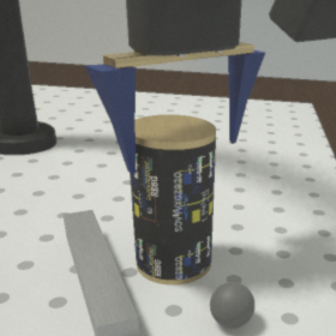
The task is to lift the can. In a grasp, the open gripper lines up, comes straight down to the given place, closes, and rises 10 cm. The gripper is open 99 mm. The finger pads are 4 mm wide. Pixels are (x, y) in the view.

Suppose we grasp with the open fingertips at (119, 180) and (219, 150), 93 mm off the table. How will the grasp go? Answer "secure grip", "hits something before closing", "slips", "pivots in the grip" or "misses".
secure grip
